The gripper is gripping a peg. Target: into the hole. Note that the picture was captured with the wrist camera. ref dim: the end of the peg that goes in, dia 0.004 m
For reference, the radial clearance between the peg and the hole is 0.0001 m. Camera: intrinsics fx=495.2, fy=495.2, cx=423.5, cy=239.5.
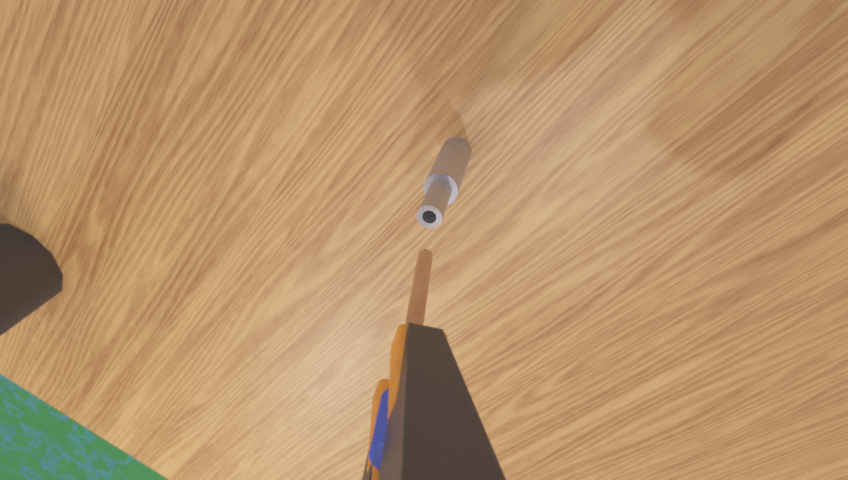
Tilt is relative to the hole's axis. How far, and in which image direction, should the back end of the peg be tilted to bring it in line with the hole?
5.6° to the left
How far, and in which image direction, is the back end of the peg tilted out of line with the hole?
5.6° to the right
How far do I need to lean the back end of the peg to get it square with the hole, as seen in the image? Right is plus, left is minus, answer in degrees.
-5.6°
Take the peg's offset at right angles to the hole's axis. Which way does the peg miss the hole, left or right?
right
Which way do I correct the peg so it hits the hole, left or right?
left
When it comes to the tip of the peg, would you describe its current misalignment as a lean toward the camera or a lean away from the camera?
Away
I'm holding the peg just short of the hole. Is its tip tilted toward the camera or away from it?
Away from the camera.
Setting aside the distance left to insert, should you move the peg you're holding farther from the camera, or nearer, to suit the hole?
Nearer
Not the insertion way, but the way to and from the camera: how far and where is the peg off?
0.7 mm too far from the camera
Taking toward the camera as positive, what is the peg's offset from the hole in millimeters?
-0.7 mm
